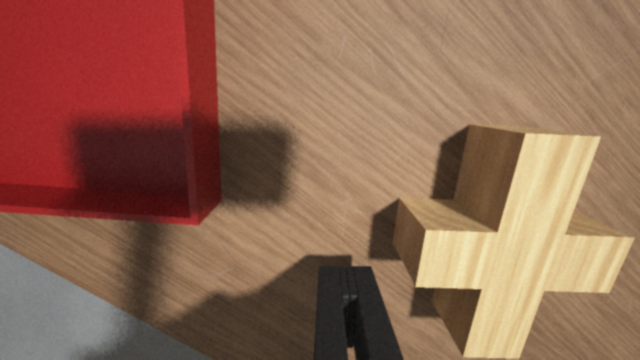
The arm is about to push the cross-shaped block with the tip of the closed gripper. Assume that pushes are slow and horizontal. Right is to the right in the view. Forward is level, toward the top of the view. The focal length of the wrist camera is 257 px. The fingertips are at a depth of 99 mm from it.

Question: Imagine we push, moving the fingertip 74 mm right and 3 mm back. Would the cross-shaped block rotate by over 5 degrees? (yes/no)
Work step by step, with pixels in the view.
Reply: The push goes from (344, 291) to (532, 296).
In the view, it goes mostly right.
The center of mass is at (494, 240).
The push's line passes below the center of mass.
Pushing right, below the center of mass, turns it counterclockwise.
Answer: yes

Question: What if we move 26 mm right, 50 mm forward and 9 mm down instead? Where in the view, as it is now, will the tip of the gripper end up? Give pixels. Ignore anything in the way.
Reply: (419, 157)

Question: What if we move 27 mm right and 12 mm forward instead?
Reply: (417, 264)

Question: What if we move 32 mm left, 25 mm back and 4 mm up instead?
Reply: (263, 349)

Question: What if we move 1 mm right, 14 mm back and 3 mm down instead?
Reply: (343, 312)
